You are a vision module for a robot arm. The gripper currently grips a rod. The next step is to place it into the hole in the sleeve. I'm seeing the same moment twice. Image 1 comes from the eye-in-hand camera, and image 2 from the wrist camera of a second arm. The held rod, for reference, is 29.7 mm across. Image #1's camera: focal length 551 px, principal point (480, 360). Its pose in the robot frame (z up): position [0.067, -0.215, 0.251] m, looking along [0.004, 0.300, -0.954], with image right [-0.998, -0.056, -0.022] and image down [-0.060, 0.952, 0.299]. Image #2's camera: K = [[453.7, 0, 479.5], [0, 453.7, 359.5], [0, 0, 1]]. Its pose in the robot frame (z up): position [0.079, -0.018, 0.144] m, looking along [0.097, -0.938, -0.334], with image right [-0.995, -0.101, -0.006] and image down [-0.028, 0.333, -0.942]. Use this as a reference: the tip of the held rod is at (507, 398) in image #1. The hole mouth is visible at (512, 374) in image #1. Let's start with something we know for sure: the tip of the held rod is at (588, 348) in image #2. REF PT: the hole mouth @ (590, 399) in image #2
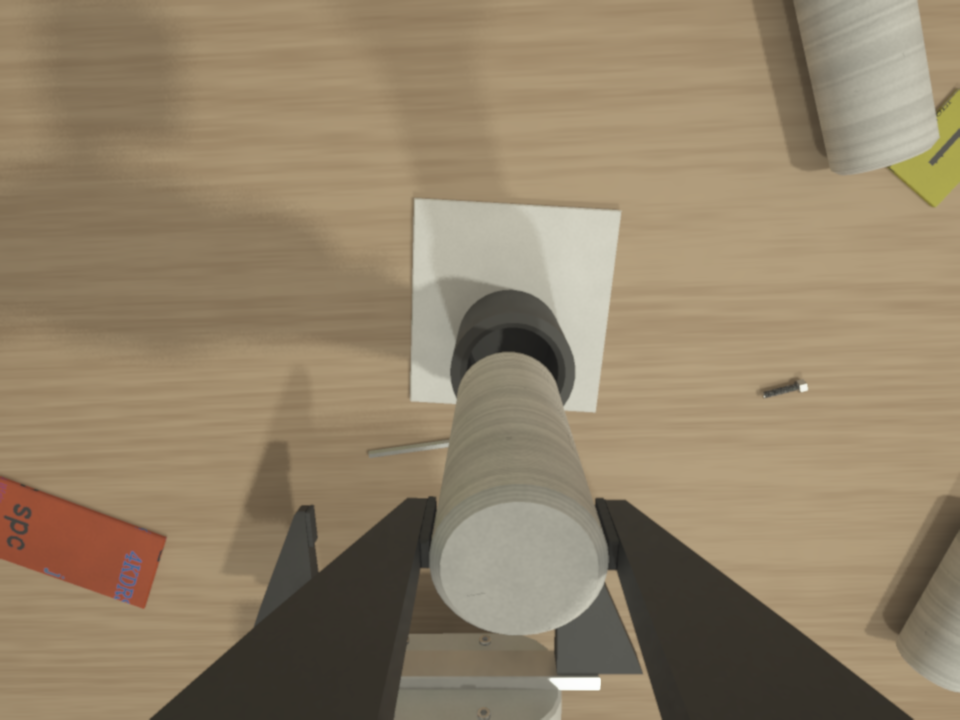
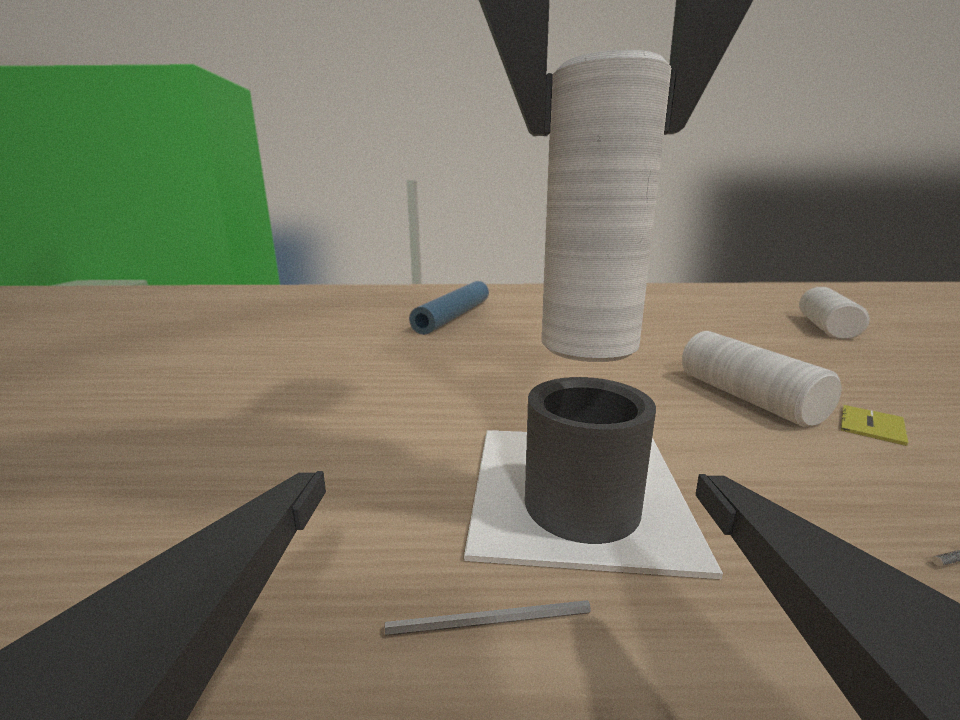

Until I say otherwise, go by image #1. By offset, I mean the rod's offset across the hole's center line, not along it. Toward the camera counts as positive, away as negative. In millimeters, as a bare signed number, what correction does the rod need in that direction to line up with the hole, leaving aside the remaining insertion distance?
1.2
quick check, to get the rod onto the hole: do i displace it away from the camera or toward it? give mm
toward the camera, 1.2 mm
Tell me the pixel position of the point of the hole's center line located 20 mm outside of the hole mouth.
(515, 396)
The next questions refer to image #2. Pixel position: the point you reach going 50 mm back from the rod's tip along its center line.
(601, 176)
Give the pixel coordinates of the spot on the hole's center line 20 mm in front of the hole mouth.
(595, 341)
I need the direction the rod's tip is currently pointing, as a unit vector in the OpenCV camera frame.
[0.01, 0.94, 0.33]
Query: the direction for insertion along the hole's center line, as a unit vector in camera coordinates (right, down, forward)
[0.01, 0.94, 0.33]
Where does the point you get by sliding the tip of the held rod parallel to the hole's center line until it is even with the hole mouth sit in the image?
(584, 401)
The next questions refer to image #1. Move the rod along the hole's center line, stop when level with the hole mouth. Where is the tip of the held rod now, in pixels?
(506, 378)
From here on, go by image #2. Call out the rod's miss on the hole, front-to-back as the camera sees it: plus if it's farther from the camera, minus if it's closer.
-1.8 mm
